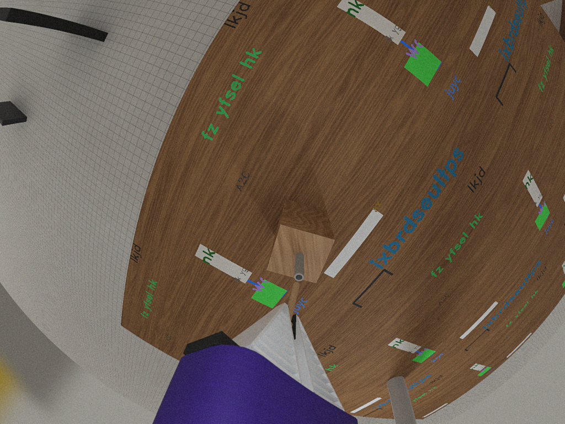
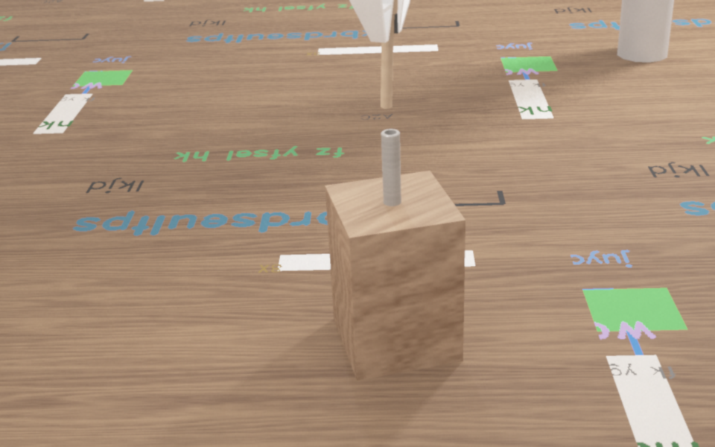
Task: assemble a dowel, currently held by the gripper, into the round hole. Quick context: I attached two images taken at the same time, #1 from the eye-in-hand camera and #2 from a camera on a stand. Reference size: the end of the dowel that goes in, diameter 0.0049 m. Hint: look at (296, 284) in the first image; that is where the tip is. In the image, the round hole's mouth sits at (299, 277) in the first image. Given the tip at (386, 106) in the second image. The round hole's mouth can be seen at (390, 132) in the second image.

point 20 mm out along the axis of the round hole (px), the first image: (298, 292)
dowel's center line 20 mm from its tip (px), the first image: (292, 301)
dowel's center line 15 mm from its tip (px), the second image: (386, 74)
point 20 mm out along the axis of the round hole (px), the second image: (389, 89)
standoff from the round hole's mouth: 13.5 mm
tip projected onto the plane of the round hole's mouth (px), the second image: (387, 135)
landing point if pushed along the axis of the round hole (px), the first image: (296, 274)
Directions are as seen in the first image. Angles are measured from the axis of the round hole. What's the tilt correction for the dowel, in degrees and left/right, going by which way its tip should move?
7° left
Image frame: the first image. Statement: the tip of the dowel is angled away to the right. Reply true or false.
true
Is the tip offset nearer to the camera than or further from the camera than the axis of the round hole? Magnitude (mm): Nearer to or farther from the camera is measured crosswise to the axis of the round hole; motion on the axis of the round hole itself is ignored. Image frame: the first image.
nearer, 2.8 mm
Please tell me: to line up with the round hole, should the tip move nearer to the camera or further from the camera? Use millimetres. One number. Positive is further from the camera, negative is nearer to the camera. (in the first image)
+2.8
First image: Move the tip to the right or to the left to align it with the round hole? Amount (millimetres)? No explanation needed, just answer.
right, 1.8 mm
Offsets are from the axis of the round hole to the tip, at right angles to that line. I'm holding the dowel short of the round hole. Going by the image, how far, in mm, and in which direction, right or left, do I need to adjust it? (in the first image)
1.8 mm, right
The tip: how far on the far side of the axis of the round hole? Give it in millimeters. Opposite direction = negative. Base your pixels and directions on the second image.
-3.0
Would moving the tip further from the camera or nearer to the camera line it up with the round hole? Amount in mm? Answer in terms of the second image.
further, 3.0 mm
